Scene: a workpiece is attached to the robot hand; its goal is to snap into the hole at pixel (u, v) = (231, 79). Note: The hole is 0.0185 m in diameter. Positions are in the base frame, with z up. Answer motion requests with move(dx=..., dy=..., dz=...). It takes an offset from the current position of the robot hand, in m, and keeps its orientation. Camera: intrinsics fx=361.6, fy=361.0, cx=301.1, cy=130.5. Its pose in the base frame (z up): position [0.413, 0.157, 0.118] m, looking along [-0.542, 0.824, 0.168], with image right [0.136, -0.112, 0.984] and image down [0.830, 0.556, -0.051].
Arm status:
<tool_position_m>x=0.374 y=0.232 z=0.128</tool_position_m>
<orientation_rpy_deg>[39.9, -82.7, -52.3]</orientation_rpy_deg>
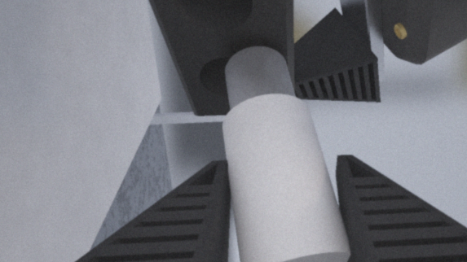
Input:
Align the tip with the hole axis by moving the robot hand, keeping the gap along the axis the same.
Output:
move(dx=-0.001, dy=0.008, dz=-0.007)

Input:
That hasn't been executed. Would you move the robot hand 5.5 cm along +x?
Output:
move(dx=0.055, dy=0.000, dz=0.000)
